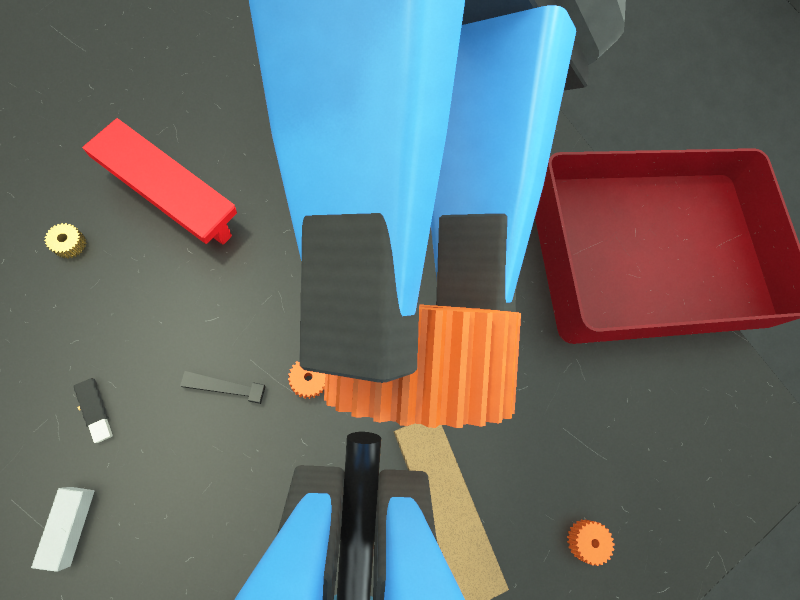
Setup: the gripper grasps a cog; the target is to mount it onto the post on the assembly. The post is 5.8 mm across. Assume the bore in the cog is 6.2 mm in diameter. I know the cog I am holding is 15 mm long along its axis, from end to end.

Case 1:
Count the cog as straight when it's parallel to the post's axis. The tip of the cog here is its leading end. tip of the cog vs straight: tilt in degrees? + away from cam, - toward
-4°
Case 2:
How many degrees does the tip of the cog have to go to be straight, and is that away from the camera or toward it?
4°, away from the camera
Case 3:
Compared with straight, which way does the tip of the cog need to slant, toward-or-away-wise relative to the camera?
Away from the camera
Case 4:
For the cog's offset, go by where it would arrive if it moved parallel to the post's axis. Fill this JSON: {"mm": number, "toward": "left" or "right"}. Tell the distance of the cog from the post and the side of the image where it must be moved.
{"mm": 8.4, "toward": "left"}
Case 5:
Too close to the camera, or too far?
Too close.
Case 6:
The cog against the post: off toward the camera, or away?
toward the camera
